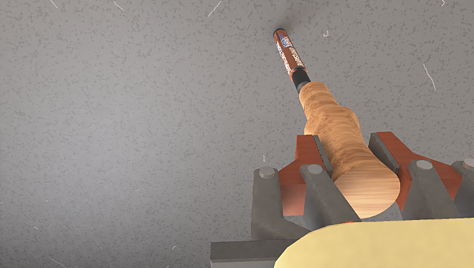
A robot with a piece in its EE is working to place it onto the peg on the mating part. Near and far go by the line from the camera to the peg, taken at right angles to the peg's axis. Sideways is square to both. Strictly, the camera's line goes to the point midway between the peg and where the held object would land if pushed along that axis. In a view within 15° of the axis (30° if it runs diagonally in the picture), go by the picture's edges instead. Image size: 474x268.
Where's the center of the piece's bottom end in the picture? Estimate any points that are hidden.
(313, 94)

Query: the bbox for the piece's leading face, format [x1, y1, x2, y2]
[299, 80, 328, 107]

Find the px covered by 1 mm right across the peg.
1.9

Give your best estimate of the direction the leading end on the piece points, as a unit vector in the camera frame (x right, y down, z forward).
[-0.02, -0.52, 0.85]

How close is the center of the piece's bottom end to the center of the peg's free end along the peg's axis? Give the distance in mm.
9 mm

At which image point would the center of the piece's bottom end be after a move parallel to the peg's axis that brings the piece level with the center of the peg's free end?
(309, 86)
